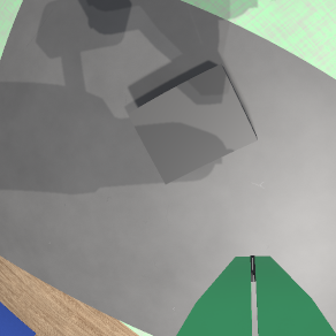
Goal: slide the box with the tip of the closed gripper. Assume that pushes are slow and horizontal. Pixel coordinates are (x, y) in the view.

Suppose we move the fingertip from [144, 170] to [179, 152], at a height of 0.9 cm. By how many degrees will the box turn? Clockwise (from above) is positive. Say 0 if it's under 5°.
-19
